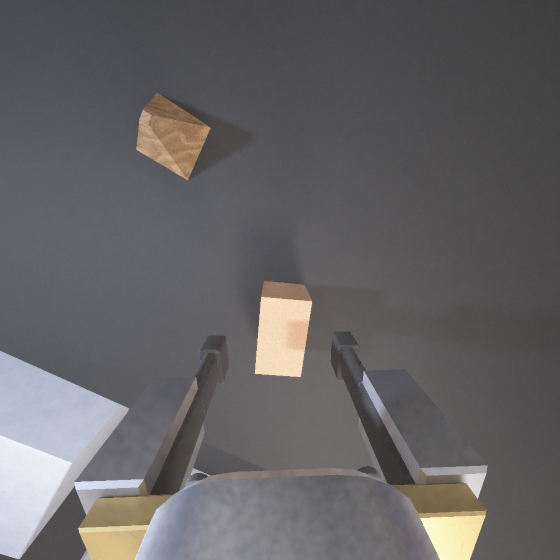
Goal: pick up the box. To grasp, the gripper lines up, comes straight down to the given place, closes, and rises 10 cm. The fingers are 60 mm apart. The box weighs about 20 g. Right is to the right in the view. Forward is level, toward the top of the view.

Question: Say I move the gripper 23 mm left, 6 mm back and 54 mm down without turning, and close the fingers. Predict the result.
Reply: A finger hits the box on the way in.

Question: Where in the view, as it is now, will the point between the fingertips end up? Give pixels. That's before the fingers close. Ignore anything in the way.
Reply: (250, 318)

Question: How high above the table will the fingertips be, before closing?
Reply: 10 mm

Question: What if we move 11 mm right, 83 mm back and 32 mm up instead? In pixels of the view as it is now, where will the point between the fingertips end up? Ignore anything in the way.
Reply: (301, 517)

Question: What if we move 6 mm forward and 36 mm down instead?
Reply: (278, 313)
